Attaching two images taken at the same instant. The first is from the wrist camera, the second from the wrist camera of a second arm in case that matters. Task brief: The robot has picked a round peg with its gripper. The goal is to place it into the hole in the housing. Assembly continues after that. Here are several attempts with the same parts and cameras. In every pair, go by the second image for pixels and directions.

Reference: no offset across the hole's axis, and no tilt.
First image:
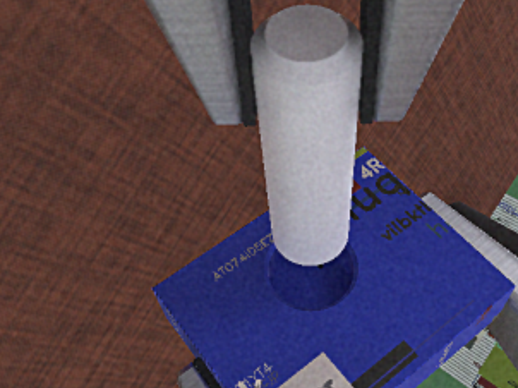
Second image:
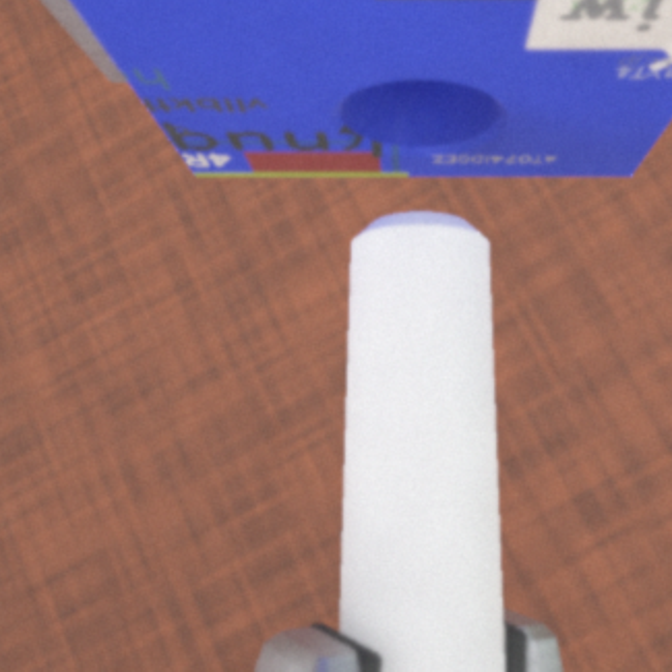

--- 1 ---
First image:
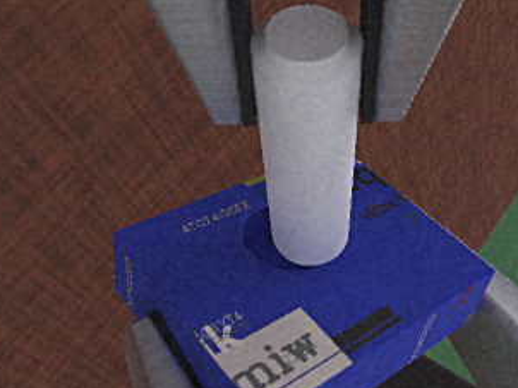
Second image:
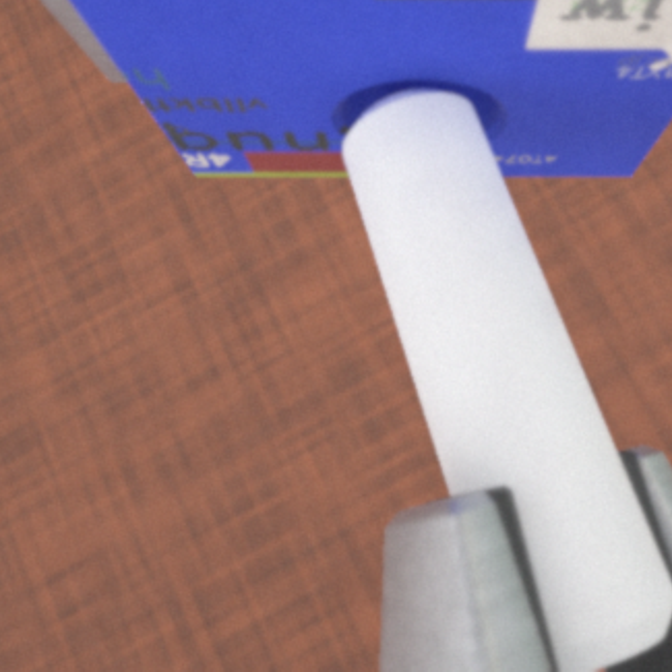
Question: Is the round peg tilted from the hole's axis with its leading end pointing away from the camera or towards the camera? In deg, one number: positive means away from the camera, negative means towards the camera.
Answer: 6
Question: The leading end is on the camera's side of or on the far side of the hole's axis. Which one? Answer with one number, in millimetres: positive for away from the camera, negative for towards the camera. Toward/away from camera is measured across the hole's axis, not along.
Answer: -4
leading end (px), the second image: x=403, y=119
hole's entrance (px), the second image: x=419, y=122
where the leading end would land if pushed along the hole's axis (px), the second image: x=403, y=104
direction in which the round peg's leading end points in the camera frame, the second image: [-0.30, -0.84, 0.44]

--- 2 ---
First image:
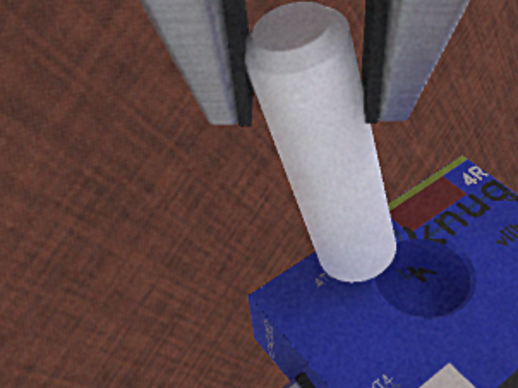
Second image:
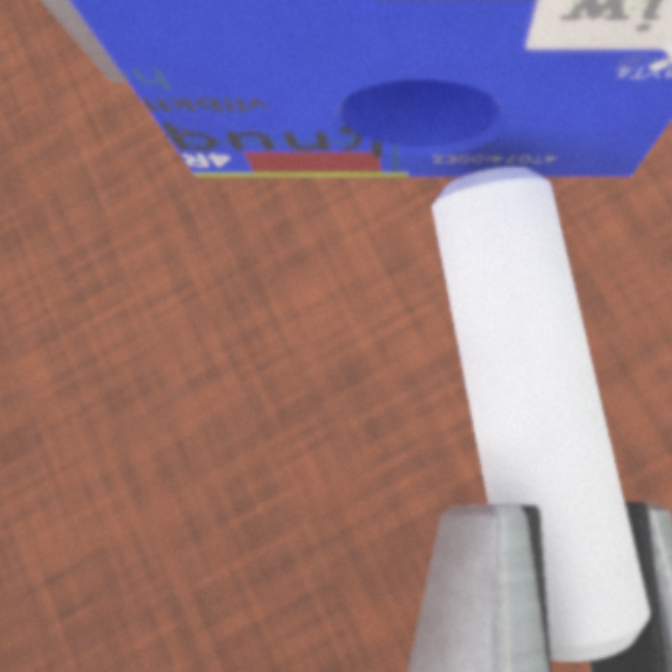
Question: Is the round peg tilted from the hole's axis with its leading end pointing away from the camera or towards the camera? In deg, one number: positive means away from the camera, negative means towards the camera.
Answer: -8
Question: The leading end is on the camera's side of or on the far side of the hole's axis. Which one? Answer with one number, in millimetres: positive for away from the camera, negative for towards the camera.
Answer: 9
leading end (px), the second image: x=487, y=180
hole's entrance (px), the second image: x=419, y=122
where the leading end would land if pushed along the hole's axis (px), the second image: x=486, y=153
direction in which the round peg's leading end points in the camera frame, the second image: [-0.18, -0.95, 0.25]
